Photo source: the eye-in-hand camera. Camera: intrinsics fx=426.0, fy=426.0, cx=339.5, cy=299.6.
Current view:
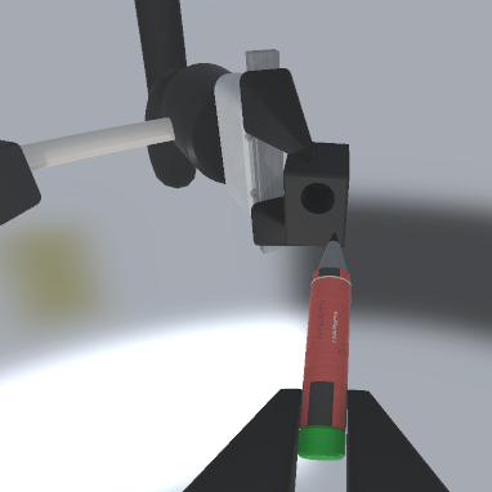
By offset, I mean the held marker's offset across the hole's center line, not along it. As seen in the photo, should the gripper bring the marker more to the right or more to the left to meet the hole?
It should bring it more to the left.

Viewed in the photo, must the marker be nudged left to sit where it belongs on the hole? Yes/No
Yes

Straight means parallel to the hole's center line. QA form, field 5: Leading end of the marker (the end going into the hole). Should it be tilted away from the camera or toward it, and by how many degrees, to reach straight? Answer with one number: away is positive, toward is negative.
22.0°

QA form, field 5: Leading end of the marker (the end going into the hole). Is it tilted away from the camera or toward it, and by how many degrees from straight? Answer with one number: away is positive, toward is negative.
-22.0°

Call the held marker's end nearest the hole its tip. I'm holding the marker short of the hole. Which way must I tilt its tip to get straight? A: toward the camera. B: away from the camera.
B
